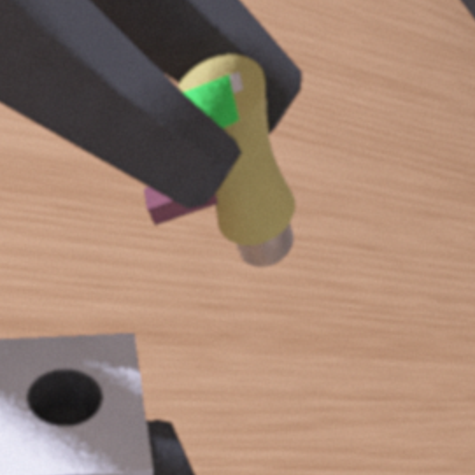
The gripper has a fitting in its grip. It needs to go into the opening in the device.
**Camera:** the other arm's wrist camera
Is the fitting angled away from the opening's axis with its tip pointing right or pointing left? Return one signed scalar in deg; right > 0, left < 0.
19.7
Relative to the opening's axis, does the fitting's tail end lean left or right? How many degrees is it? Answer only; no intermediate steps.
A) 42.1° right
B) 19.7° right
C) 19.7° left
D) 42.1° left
C
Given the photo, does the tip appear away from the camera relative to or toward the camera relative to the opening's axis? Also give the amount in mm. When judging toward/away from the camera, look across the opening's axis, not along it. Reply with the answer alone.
away, 29 mm
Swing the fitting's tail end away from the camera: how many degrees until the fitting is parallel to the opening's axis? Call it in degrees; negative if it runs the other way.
14.8
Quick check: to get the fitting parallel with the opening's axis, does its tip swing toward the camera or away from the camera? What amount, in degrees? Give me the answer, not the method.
toward, 14.8°
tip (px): (266, 244)
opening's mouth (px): (64, 397)
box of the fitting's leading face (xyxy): [238, 221, 294, 268]
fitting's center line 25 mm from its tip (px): (224, 113)
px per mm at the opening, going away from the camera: 6.1
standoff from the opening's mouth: 3 mm
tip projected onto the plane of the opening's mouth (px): (263, 258)
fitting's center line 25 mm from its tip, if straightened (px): (301, 71)
